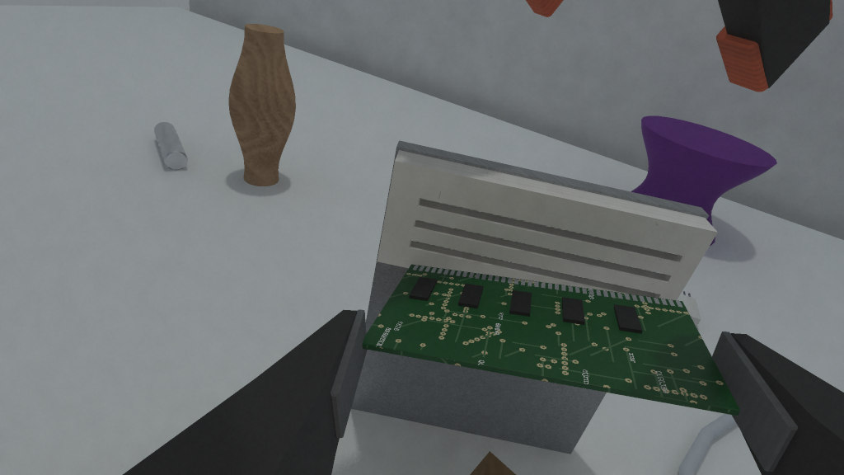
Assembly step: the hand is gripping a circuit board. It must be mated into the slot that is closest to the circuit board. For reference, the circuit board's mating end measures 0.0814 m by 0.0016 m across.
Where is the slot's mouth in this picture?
(535, 271)

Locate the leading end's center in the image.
(538, 283)

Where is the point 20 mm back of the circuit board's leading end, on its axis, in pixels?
(537, 316)

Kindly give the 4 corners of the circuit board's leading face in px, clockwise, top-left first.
(417, 264), (675, 299), (674, 304), (416, 269)

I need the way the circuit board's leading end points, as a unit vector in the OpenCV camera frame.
[0.24, -0.35, 0.91]

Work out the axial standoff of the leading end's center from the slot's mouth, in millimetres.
6.5

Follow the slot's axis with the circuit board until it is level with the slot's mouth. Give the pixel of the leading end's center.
(536, 271)

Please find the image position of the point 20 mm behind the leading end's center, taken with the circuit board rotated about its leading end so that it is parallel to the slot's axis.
(547, 327)

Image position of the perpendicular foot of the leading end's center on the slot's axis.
(538, 283)

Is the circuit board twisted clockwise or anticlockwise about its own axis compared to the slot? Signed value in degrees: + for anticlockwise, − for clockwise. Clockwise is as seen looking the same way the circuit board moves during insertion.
10.8

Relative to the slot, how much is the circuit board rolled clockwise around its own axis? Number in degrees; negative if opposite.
-10.8

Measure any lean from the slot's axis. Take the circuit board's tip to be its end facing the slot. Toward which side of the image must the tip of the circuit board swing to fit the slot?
Left

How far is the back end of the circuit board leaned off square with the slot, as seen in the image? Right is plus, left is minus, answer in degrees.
-6.1°

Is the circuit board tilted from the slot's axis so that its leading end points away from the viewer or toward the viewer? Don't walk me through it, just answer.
away

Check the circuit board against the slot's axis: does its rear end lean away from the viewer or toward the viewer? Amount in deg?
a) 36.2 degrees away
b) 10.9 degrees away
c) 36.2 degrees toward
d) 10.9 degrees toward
d

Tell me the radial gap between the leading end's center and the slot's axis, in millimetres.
0.1
